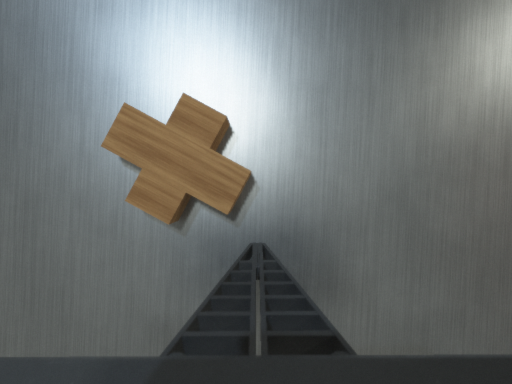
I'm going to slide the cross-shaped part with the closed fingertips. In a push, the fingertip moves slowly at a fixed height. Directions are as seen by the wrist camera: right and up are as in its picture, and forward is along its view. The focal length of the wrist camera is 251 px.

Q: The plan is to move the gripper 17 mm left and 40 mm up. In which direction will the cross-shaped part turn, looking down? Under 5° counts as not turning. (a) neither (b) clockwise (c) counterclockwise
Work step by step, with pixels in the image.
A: The push goes from [257, 248] to [226, 178].
In the image, it goes mostly up.
The center of mass is at [180, 160].
The push's line passes right of the center of mass.
Pushing up, right of the center of mass, turns it counterclockwise.
Answer: c

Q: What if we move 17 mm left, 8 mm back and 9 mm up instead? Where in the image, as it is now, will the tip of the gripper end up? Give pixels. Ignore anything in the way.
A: [226, 234]

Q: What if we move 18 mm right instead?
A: [289, 248]

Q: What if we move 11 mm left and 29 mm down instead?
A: [239, 299]

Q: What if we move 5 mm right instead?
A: [265, 248]
